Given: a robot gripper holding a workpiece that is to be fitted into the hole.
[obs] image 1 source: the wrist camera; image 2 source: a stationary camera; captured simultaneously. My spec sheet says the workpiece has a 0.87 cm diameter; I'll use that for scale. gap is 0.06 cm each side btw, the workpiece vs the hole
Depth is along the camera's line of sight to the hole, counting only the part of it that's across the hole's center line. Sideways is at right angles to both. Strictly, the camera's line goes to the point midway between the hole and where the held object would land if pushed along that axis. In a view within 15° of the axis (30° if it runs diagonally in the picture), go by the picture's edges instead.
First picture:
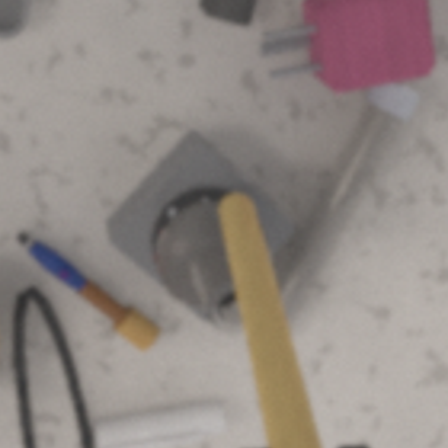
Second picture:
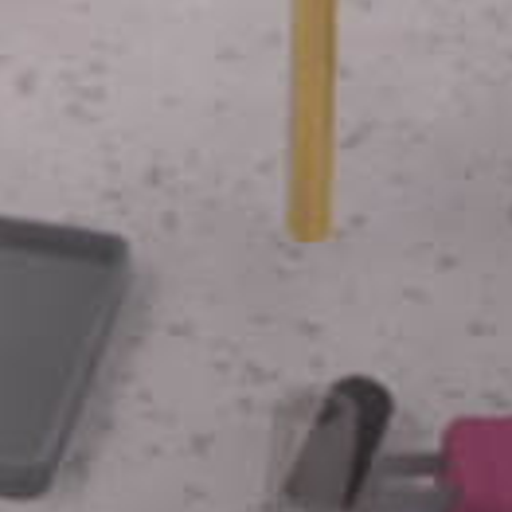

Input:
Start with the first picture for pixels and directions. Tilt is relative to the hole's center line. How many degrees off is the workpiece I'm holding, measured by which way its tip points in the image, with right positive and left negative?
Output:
5°
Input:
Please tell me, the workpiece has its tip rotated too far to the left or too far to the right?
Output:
Too far to the right.
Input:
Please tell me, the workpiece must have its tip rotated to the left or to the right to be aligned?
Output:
To the left.
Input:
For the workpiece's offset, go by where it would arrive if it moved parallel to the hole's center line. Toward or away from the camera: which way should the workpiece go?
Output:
Away from the camera
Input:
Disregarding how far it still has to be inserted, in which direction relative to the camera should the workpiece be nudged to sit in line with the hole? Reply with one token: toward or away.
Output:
away
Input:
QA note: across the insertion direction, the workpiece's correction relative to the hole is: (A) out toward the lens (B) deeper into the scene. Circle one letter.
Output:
B
